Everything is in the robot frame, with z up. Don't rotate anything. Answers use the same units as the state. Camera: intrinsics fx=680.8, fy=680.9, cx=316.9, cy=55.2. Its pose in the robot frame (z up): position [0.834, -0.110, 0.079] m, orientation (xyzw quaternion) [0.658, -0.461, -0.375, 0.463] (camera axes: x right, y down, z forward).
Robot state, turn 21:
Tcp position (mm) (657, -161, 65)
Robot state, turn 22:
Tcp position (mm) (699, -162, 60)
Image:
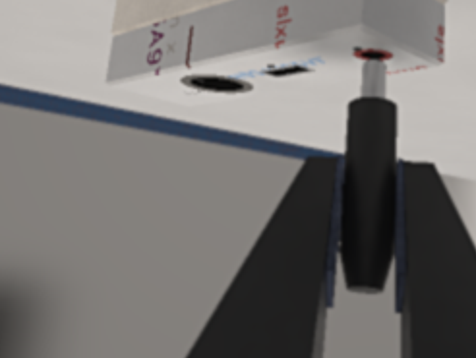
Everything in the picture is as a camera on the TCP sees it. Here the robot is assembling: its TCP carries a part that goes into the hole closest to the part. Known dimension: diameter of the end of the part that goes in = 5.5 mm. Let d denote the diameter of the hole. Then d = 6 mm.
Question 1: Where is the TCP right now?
(699, -162, 60)
